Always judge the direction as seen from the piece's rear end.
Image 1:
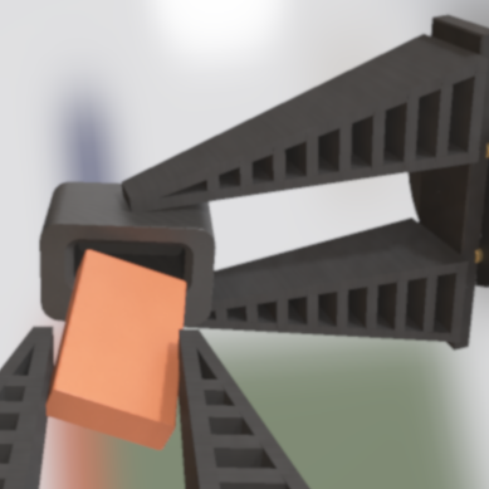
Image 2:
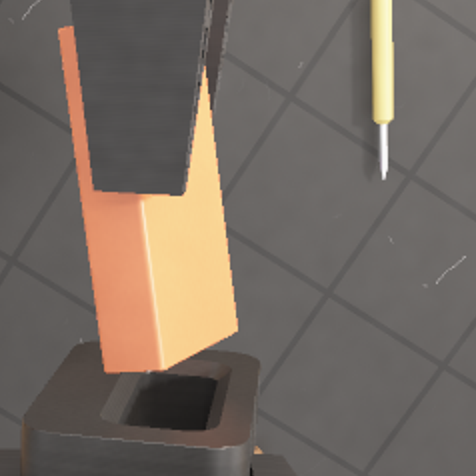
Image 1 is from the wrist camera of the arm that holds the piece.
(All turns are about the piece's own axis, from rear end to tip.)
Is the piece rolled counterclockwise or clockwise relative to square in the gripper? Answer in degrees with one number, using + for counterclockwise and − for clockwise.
-17
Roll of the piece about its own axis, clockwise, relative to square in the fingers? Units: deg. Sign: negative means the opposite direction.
17
